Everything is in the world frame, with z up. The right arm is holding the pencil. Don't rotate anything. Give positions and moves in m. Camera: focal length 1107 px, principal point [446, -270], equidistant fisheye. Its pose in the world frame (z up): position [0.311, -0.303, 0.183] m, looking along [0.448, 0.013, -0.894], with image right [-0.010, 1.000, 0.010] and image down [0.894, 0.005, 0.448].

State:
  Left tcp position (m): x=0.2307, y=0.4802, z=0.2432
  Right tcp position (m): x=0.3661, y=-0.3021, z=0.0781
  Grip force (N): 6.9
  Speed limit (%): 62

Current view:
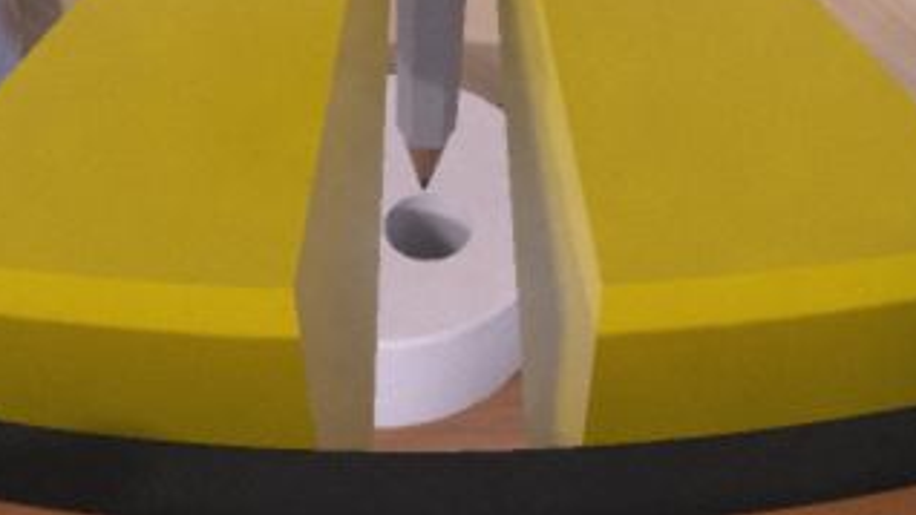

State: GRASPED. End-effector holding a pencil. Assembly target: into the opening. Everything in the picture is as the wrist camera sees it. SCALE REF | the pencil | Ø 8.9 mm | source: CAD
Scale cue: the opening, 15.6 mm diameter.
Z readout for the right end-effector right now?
0.0781
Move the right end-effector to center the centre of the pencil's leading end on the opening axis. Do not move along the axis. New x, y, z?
x=0.3661, y=-0.3015, z=0.0715
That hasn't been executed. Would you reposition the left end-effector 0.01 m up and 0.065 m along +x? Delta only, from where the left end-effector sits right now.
x=0.0650, y=0.0000, z=0.0100
